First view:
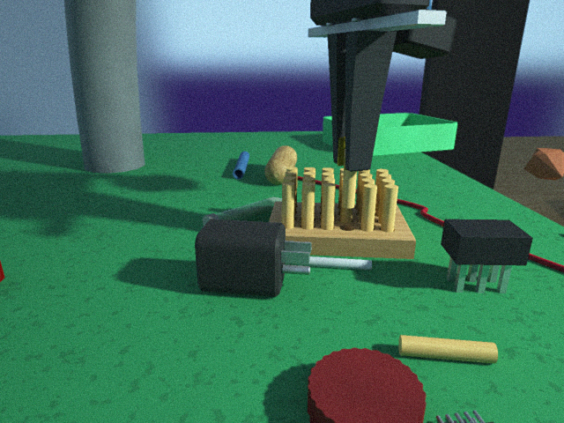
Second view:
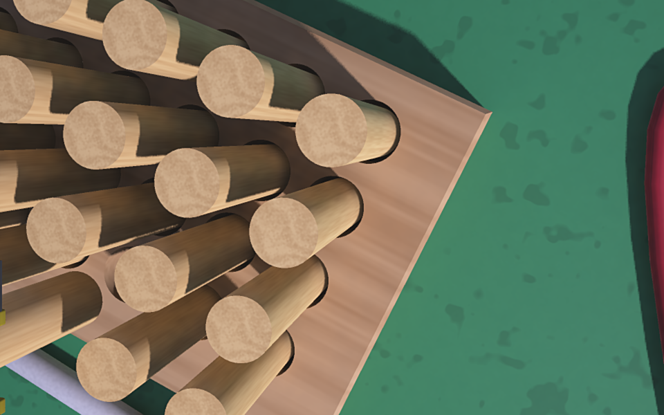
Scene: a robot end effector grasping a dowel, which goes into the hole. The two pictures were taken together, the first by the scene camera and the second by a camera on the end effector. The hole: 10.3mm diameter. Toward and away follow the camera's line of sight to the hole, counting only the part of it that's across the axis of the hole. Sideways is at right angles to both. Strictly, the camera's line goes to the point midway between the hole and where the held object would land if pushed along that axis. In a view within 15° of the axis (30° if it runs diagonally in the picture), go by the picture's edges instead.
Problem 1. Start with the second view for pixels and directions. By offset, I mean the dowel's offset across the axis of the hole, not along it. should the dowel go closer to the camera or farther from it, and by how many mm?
closer to the camera, 0.7 mm
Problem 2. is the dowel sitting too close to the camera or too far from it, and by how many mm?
too far from the camera, 0.7 mm
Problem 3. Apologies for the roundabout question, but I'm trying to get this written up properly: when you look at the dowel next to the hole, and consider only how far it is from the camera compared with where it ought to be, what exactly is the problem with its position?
It's too far from the camera
